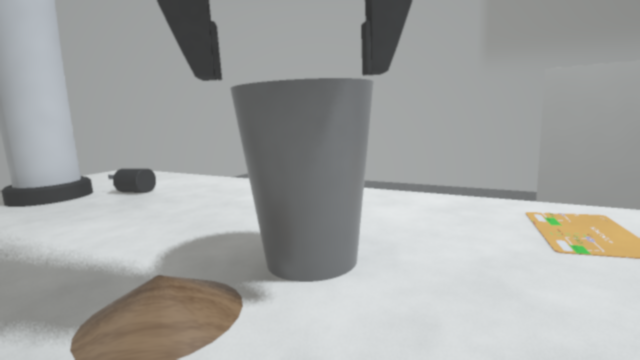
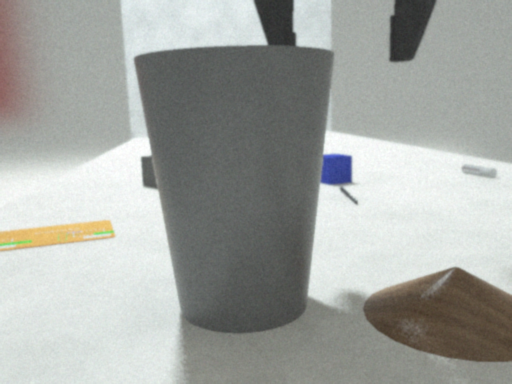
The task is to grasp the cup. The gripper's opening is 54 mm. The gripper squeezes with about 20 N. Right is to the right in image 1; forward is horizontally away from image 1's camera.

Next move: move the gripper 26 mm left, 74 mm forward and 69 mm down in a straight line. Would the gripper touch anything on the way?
Yes
